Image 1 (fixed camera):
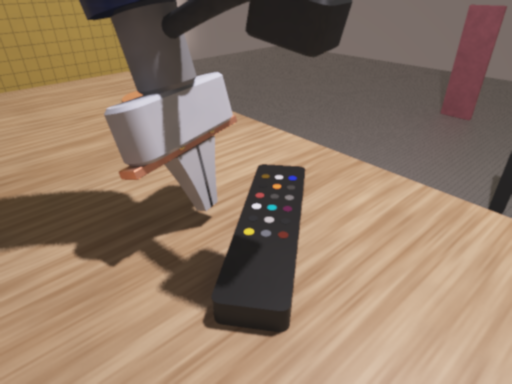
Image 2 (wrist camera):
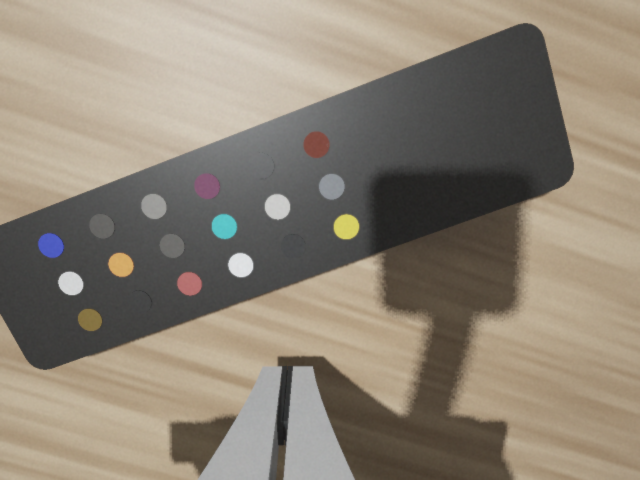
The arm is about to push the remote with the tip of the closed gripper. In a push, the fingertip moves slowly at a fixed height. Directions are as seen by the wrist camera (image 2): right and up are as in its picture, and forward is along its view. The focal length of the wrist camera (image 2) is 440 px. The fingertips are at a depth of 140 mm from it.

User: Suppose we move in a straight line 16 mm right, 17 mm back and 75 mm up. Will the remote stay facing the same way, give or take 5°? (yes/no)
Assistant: no

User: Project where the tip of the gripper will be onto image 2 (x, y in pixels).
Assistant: [342, 127]

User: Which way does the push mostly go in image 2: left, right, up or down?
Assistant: up
